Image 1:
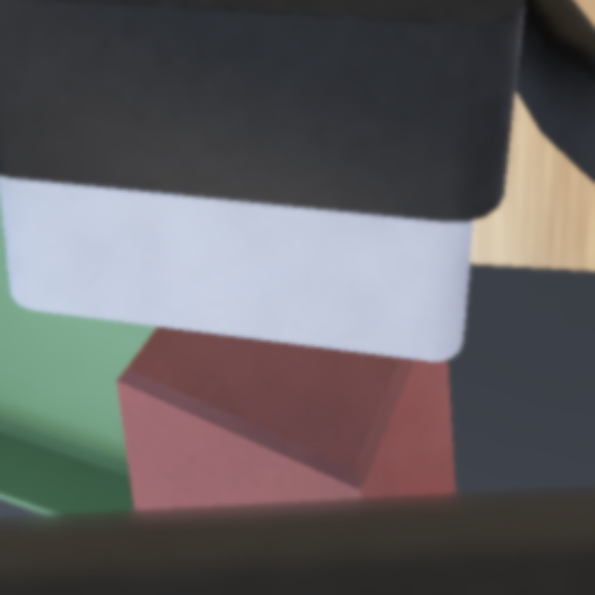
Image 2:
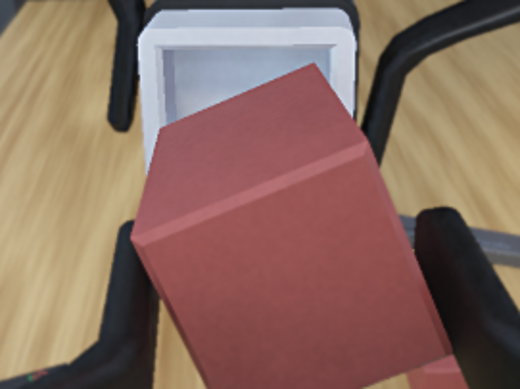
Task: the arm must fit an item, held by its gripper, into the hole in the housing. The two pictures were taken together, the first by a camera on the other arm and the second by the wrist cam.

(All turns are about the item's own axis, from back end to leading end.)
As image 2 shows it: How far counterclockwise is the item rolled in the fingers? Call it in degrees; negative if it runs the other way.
+21.4
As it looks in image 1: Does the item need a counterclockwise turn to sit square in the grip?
yes
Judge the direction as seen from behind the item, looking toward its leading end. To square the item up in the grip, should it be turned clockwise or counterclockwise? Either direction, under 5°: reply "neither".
clockwise
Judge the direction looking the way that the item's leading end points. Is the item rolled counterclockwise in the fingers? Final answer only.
yes
